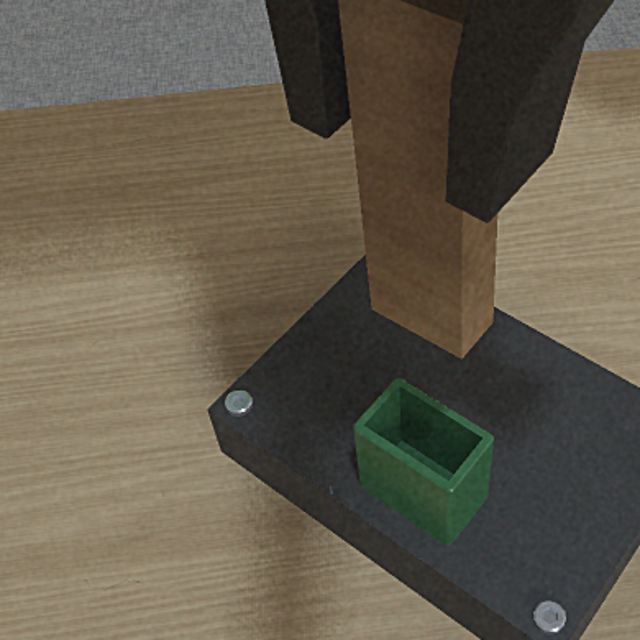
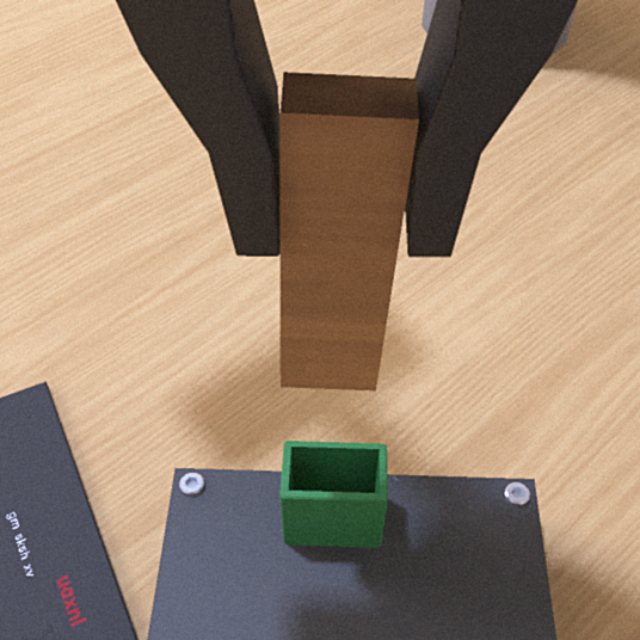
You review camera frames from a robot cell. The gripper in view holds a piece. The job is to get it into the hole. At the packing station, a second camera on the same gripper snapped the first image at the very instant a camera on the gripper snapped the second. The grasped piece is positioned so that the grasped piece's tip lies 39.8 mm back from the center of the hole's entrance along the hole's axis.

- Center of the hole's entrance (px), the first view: [423, 431]
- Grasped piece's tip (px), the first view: [431, 315]
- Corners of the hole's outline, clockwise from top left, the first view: [399, 385], [483, 438], [448, 481], [363, 425]
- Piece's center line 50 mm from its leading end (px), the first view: [423, 75]
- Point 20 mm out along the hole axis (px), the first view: [422, 376]
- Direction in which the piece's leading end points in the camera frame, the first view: [0.05, 0.65, 0.76]
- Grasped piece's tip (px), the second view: [328, 369]
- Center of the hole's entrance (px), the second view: [334, 469]
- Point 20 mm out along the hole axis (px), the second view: [336, 423]
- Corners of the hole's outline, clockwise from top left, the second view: [291, 446], [379, 449], [379, 493], [288, 490]
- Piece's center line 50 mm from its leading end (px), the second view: [343, 173]
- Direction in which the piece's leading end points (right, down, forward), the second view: [-0.04, 0.60, 0.80]
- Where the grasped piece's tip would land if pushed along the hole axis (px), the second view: [326, 470]
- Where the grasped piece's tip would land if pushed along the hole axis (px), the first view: [431, 435]

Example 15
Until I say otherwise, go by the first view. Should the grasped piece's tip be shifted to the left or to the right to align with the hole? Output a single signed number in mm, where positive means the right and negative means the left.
-2

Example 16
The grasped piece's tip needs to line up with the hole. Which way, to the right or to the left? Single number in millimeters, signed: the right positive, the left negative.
-2

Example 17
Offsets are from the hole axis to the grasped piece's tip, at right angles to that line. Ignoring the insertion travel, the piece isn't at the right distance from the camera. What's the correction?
Move it farther from the camera.

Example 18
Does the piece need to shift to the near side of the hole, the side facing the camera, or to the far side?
far

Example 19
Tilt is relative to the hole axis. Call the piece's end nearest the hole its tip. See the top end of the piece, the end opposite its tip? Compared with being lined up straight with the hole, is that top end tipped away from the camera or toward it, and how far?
Away from the camera, 2 degrees.
